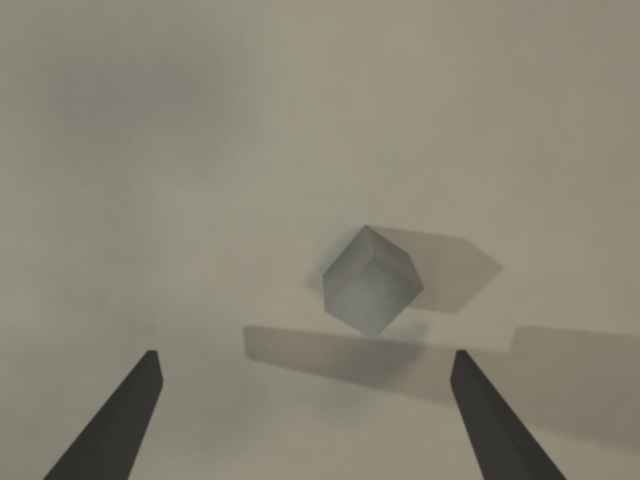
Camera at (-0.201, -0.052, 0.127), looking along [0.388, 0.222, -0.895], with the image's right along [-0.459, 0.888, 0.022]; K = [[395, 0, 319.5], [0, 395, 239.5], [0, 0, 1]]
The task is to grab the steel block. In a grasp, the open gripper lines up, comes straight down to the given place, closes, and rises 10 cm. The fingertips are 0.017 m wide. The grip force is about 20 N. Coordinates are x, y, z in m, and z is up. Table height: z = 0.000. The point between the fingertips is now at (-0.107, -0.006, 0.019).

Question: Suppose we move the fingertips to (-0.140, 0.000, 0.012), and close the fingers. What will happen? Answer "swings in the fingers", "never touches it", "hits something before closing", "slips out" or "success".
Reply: success

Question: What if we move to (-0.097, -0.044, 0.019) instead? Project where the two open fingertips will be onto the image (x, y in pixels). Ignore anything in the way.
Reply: (44, 350) and (348, 349)
